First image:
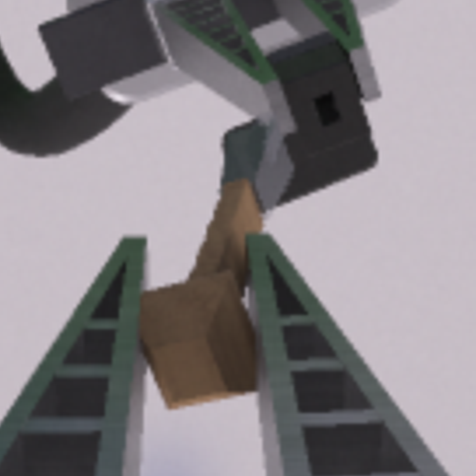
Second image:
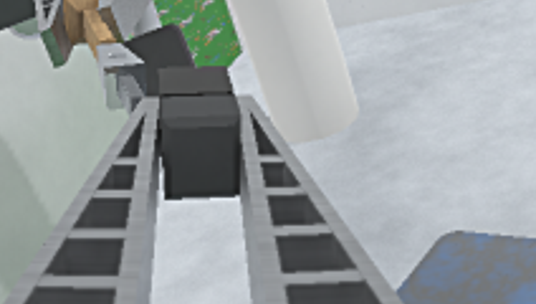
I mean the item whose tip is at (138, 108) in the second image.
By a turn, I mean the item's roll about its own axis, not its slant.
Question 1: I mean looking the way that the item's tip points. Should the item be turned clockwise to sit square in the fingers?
yes
